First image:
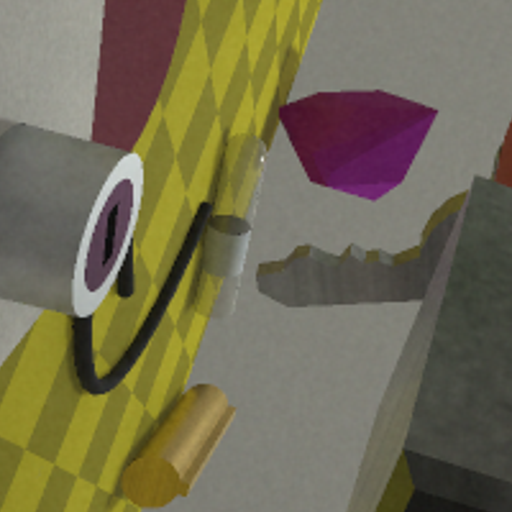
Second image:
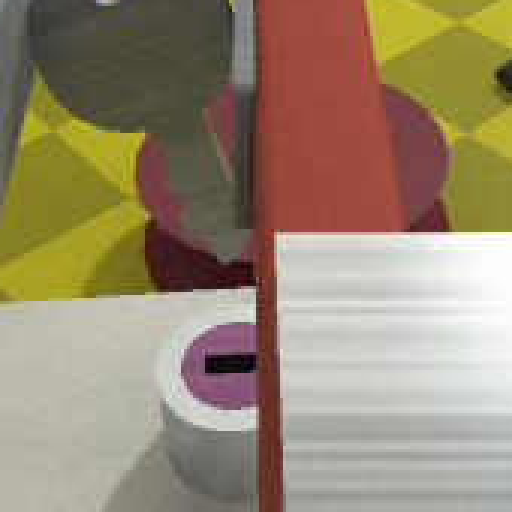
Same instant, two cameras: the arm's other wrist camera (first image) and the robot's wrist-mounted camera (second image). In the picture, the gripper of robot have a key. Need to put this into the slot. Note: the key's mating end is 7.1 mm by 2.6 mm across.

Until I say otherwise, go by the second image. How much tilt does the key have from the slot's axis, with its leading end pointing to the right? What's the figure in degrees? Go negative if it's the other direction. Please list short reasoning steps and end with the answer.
Leading end at (230,254)
30 mm back along its center line: (126,19)
If it were straight, that would be at (205,21)
The difference has a component of 79.4 px to the left
At about 9.97 px/mm, that's 79.4 / 9.97 = 8.0 mm
Its rear end leans asin(8.0 / 30) = 15° that way, so its leading end points to the right
Answer: 15
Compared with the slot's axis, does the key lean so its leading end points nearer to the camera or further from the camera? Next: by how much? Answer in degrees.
Nearer, 9°
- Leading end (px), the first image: (258,277)
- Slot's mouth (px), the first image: (109,234)
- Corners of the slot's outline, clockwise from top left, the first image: (118,200), (112,254), (101,268), (107,214)
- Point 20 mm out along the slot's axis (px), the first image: (290,280)
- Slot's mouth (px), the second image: (236,364)
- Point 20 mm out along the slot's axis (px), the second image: (221,230)
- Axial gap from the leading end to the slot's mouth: 16.5 mm
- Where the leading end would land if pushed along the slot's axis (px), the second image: (242,363)
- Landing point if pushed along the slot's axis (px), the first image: (109,239)
